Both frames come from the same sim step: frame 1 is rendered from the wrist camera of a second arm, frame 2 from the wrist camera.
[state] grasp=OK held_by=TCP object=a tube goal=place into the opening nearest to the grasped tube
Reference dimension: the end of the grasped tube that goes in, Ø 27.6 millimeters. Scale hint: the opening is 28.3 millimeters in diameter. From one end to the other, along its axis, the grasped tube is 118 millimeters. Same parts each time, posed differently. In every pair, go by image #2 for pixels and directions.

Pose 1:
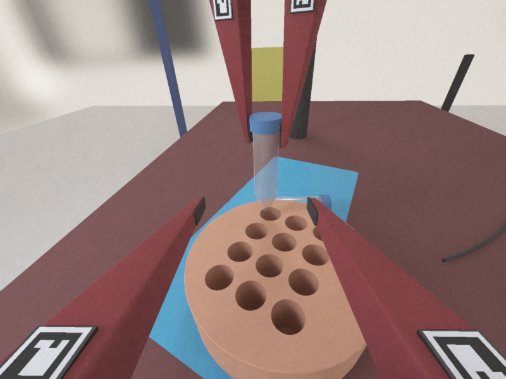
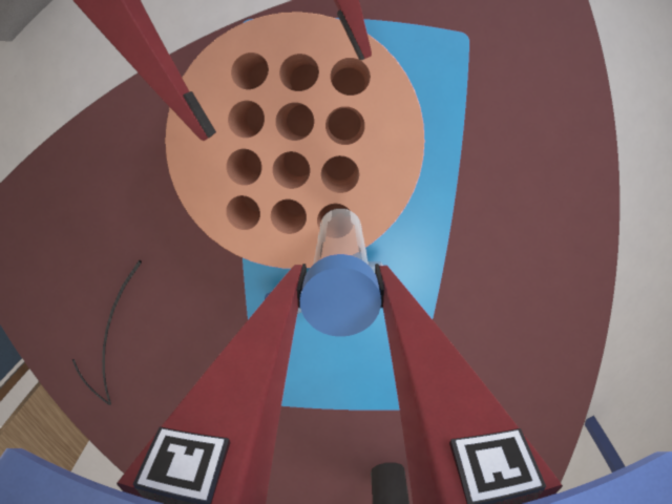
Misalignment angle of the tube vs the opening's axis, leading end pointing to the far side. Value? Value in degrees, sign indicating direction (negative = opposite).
0

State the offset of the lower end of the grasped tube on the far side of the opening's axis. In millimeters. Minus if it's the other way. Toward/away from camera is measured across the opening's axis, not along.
-6.2

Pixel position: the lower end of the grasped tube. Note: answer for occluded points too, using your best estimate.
(340, 217)

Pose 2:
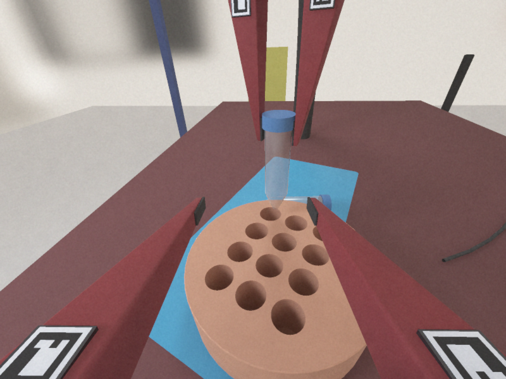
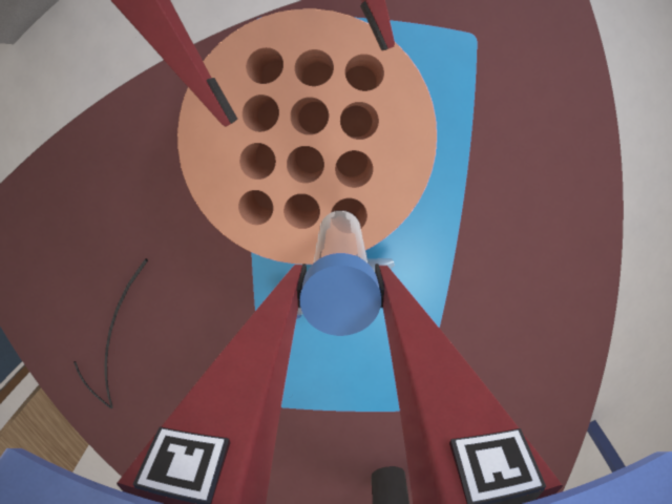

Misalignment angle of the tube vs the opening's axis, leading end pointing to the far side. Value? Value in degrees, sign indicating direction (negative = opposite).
0

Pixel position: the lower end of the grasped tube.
(339, 220)

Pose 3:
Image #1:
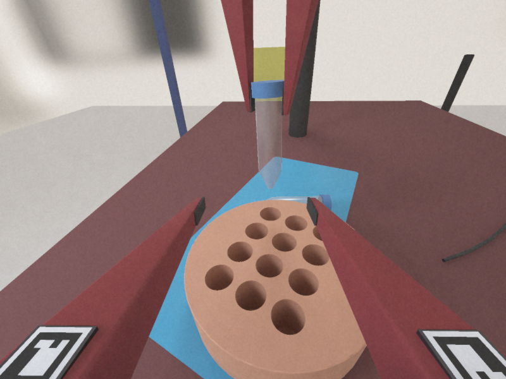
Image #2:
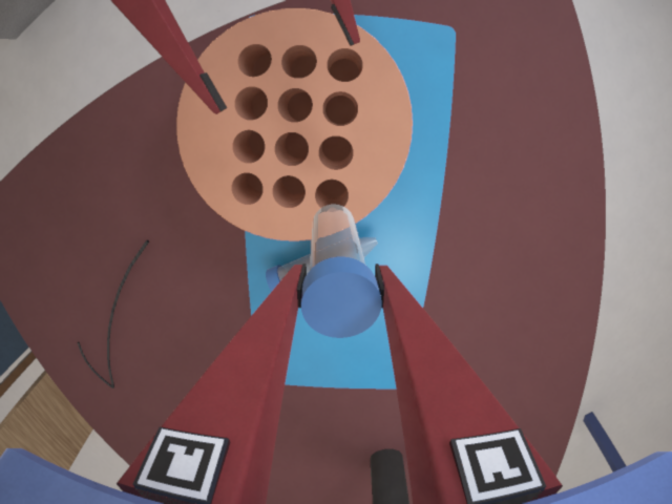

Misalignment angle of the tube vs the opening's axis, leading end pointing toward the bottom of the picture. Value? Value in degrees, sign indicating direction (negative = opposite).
-3

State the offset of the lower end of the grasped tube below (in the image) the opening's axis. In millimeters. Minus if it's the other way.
2.4

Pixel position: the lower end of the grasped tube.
(332, 211)
